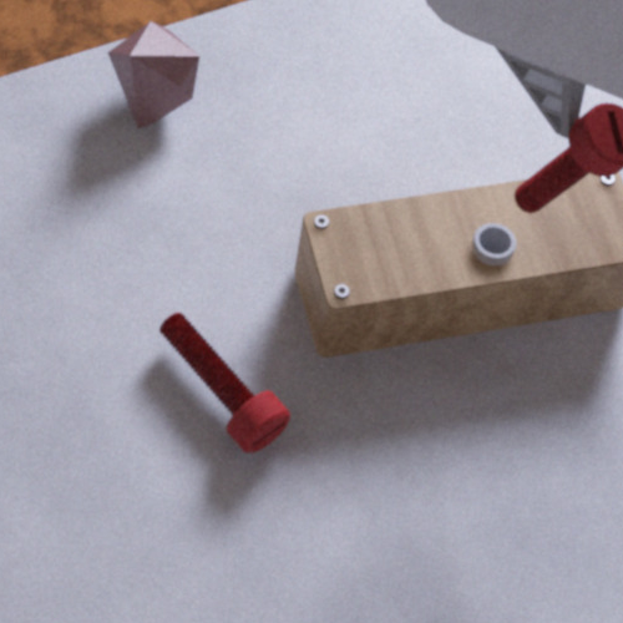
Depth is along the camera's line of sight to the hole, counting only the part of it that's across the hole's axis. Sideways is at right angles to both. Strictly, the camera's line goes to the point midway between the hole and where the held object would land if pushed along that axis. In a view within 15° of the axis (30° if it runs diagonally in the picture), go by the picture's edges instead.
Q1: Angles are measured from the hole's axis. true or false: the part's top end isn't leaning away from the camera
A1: true

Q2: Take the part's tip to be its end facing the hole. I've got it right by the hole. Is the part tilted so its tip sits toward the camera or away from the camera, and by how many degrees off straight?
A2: Tip away from the camera, 5°

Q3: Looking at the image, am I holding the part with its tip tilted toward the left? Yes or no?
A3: Yes

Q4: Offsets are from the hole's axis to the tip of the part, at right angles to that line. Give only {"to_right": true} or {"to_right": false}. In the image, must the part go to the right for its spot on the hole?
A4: {"to_right": false}
